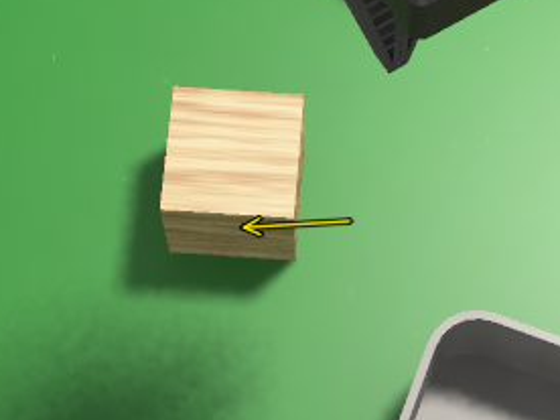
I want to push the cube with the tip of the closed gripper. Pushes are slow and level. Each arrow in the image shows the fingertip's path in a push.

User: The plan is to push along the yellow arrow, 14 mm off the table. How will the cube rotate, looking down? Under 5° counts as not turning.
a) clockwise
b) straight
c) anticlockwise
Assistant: a
